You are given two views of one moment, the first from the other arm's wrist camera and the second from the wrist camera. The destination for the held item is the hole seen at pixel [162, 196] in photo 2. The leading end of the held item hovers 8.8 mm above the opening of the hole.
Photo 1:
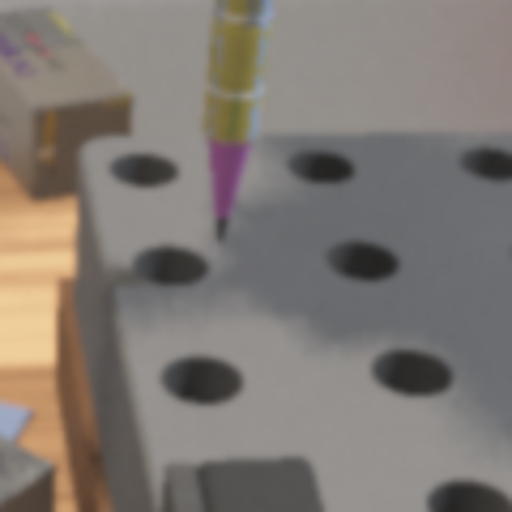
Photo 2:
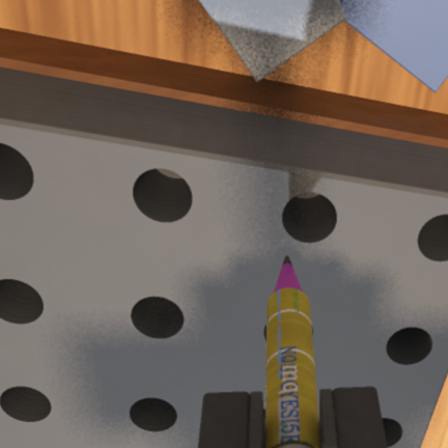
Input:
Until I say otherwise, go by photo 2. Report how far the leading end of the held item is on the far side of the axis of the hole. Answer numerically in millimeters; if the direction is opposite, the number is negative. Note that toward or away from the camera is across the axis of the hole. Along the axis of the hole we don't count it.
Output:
8.2
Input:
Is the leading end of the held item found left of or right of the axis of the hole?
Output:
Right
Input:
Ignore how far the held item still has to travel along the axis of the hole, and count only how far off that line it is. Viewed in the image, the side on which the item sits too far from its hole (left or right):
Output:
Right
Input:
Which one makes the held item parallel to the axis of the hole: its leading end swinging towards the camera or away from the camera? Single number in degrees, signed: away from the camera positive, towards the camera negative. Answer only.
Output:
0
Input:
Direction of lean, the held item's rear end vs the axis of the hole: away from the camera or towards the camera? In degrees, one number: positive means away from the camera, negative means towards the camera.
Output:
0
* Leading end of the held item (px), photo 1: [219, 241]
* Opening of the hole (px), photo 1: [202, 380]
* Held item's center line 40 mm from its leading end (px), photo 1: [238, 55]
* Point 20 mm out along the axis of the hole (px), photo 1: [210, 288]
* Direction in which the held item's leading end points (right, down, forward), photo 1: [-0.06, 0.81, 0.58]
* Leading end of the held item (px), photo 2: [287, 257]
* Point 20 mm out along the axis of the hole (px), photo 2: [152, 230]
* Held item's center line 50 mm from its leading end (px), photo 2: [290, 371]
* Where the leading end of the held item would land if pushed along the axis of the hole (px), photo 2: [286, 242]
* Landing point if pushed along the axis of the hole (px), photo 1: [215, 278]
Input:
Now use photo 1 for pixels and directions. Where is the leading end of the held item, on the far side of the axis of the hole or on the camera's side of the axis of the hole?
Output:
Far side
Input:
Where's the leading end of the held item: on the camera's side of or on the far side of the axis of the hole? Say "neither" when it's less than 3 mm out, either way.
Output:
Far side
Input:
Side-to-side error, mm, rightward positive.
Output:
0.9 mm
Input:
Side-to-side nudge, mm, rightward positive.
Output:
-0.9 mm
